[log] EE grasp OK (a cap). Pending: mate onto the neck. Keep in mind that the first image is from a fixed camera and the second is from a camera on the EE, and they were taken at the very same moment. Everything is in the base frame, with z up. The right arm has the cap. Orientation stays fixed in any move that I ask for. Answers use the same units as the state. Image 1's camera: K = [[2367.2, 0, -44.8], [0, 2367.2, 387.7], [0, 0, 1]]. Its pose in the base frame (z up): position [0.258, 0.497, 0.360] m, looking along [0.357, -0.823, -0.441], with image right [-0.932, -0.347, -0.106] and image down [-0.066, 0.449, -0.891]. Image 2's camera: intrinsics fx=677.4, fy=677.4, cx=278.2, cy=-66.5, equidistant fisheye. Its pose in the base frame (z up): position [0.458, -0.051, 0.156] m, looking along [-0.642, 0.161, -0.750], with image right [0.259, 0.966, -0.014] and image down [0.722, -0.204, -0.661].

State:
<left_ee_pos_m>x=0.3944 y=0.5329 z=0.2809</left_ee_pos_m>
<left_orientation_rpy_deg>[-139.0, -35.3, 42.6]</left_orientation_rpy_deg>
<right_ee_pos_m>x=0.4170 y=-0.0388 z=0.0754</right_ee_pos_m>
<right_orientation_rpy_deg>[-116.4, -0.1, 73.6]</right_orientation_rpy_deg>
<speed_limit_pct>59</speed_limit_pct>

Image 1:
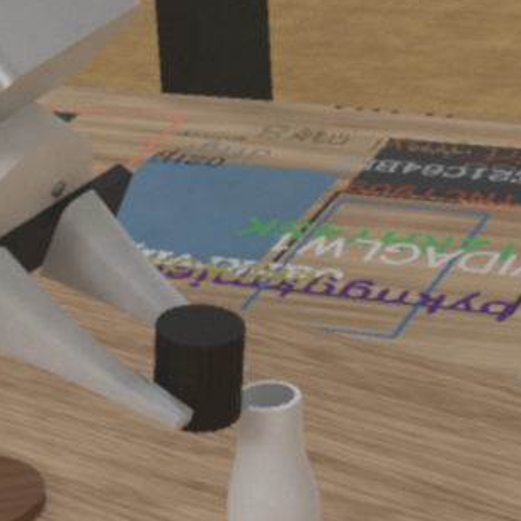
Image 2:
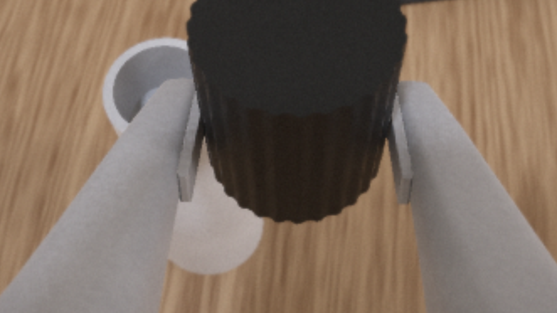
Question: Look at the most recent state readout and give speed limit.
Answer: 59%
